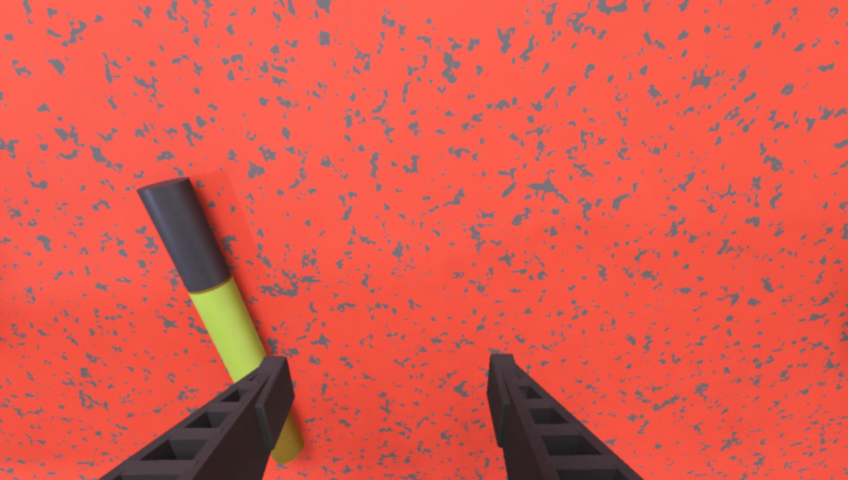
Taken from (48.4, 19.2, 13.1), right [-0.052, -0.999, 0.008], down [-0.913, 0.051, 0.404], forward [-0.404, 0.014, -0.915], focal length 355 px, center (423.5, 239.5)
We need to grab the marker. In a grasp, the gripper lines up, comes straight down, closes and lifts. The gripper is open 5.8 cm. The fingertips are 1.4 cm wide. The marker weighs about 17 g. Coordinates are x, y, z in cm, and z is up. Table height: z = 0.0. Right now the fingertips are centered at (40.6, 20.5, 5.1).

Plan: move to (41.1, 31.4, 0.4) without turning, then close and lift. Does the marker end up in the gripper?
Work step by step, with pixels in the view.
Open fingertips: (67, 293) and (207, 292)
Their height above the table: 0.4 cm
Way in: a finger hits the marker at (198, 290).
Answer: No.

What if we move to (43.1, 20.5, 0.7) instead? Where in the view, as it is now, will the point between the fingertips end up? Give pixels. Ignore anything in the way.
(393, 238)

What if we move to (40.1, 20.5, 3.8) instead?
(394, 356)
